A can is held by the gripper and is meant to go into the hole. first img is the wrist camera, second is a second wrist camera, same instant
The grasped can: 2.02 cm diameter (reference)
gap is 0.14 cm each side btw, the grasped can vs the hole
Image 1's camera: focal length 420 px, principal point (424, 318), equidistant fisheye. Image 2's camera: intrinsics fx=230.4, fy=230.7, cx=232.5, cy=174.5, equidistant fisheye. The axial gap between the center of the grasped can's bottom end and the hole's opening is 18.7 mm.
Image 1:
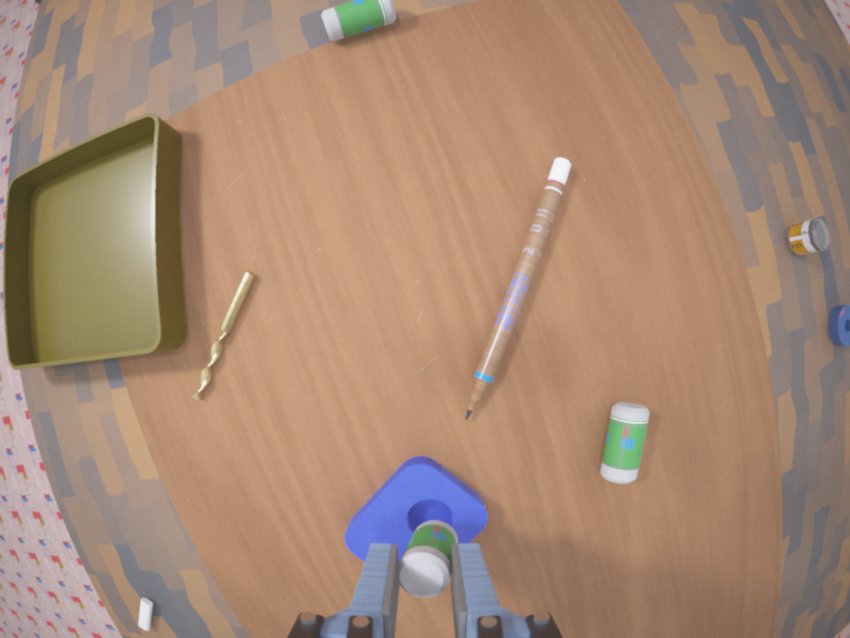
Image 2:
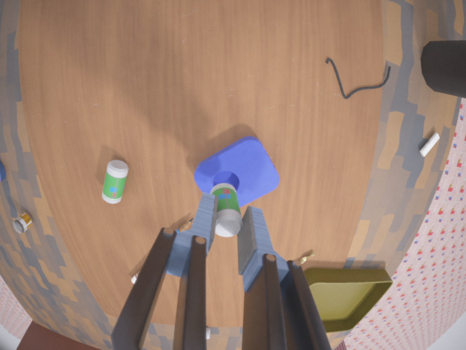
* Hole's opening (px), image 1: (430, 519)
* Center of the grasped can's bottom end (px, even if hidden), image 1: (435, 538)
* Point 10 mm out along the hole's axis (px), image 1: (430, 529)
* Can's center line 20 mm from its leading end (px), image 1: (429, 556)
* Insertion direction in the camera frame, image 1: [0.00, 0.00, 1.00]
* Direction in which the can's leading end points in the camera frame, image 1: [0.16, 0.12, 0.98]
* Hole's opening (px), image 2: (226, 183)
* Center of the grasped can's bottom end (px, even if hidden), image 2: (222, 192)
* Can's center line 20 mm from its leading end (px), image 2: (225, 209)
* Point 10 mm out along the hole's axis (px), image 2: (225, 188)
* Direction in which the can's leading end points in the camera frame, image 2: [-0.12, -0.54, 0.83]
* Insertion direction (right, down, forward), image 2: [-0.01, -0.40, 0.92]
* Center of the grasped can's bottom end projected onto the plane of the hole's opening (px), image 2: (223, 182)
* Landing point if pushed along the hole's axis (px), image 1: (435, 520)
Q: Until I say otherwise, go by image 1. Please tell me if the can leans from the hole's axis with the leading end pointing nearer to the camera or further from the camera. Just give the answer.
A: Further
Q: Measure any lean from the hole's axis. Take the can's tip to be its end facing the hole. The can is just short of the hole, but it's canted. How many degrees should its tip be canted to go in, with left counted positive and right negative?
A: +9°
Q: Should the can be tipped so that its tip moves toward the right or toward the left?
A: Its tip should move toward the left.
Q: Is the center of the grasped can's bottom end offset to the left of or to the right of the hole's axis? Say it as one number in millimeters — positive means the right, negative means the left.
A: 2.4
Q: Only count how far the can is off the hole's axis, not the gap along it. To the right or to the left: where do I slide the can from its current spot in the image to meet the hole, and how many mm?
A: To the left, 2.4 mm
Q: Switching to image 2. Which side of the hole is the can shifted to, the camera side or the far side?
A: The camera side, 1.2 mm.
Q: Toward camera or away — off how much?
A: 1.2 mm toward the camera.
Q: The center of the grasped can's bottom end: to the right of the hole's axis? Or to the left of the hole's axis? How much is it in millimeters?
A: 2.2 mm left
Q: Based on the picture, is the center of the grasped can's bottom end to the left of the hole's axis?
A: Yes
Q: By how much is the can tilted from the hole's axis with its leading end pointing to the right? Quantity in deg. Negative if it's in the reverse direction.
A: -7
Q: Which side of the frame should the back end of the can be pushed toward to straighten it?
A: Left
